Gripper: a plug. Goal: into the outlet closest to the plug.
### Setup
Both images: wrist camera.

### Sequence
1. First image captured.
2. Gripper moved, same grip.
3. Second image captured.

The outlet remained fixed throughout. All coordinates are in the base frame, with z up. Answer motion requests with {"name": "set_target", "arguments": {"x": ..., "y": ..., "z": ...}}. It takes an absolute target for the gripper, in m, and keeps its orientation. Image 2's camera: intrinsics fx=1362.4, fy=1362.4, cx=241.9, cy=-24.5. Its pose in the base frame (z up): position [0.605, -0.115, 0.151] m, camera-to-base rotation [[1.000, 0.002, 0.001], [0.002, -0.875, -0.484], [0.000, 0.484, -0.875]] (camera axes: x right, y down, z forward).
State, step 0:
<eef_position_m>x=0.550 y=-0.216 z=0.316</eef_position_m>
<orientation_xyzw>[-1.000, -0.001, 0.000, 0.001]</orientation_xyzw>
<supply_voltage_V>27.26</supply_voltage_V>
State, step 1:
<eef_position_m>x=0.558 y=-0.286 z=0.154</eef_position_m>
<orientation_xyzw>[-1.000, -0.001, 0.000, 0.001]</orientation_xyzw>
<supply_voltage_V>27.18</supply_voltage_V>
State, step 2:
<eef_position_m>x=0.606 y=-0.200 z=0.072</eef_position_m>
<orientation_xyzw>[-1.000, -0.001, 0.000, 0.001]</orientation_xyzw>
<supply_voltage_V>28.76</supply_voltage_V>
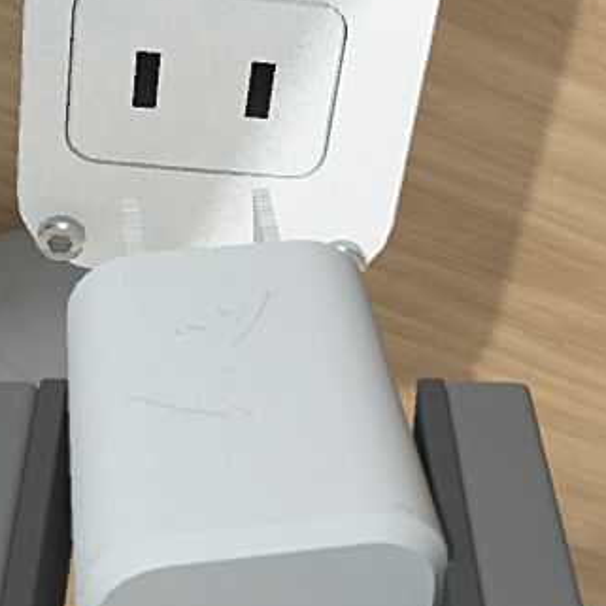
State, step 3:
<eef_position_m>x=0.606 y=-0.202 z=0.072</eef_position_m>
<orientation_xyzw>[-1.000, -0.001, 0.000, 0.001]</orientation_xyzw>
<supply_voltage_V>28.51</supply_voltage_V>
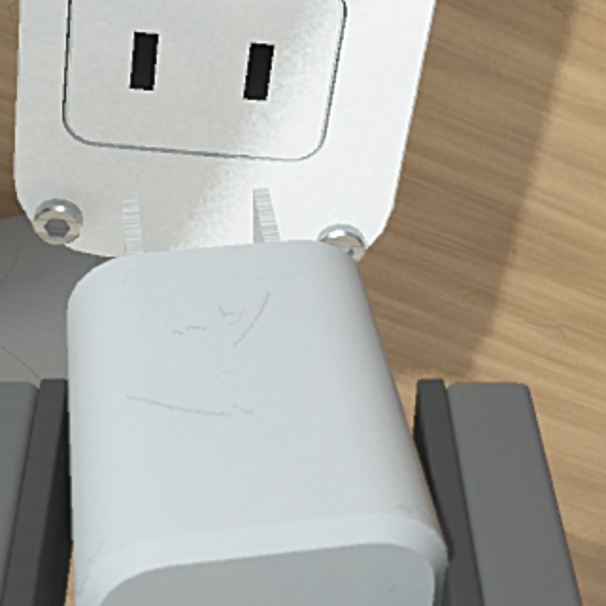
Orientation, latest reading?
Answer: [-1.000, -0.001, 0.000, 0.001]
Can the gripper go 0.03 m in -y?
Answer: {"name": "set_target", "arguments": {"x": 0.606, "y": -0.232, "z": 0.072}}
